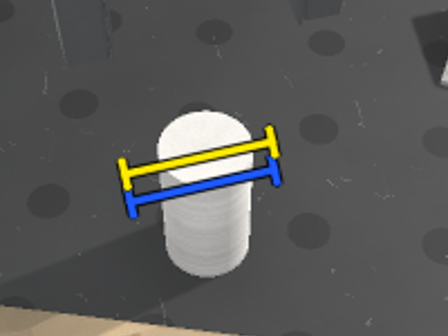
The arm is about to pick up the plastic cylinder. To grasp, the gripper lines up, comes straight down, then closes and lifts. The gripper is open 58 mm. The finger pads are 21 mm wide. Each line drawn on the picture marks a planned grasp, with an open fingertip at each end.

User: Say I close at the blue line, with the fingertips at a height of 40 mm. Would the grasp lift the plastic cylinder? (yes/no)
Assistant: yes
